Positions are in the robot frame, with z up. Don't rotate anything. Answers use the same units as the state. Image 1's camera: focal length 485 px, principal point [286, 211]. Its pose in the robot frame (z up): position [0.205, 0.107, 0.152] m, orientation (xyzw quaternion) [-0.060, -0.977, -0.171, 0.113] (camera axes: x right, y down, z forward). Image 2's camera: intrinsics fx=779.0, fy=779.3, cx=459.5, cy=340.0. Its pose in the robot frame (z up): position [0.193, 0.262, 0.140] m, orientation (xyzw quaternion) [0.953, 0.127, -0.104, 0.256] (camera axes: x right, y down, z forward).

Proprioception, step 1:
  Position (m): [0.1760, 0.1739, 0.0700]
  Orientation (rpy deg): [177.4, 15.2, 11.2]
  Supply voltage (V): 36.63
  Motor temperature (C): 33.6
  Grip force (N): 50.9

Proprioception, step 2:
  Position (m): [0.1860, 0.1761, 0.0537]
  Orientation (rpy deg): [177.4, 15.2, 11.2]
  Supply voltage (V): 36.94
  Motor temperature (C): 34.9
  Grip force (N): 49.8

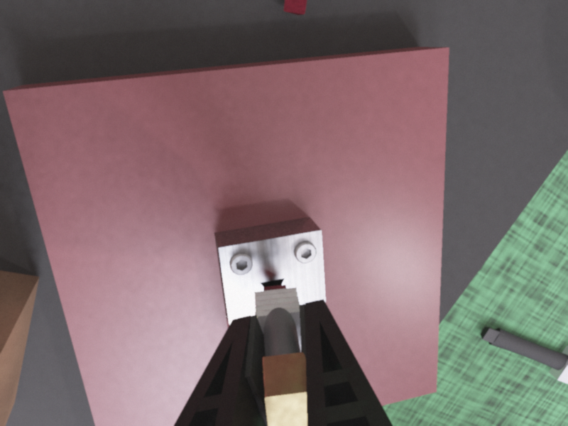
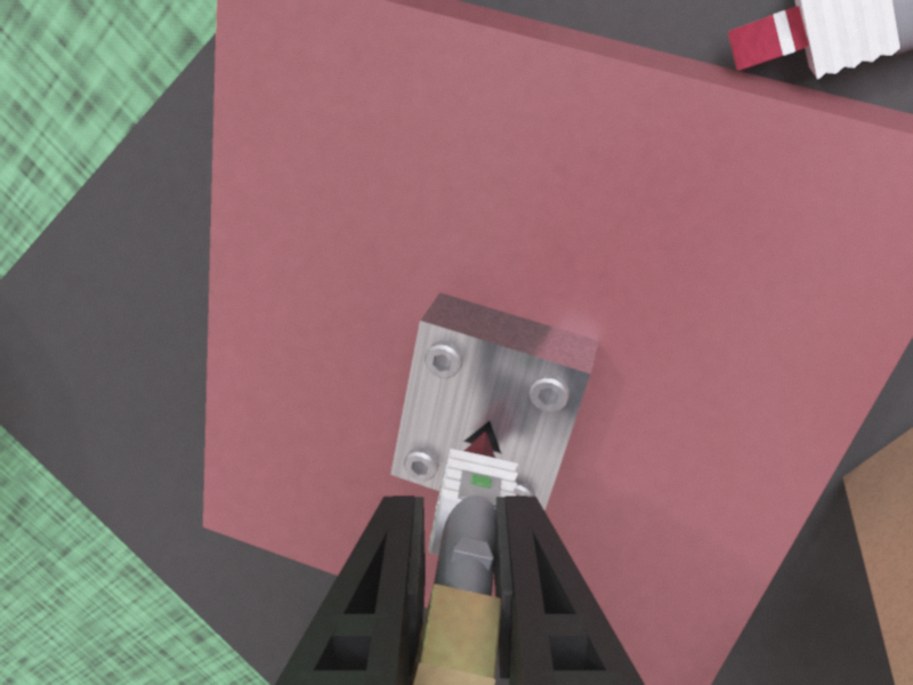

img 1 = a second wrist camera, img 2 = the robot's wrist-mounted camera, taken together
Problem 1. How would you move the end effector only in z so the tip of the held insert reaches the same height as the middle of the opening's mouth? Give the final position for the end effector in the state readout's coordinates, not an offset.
[0.1860, 0.1761, 0.0511]
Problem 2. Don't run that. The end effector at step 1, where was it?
[0.1760, 0.1739, 0.0700]
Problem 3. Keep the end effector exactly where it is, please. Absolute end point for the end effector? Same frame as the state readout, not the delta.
[0.1860, 0.1761, 0.0537]
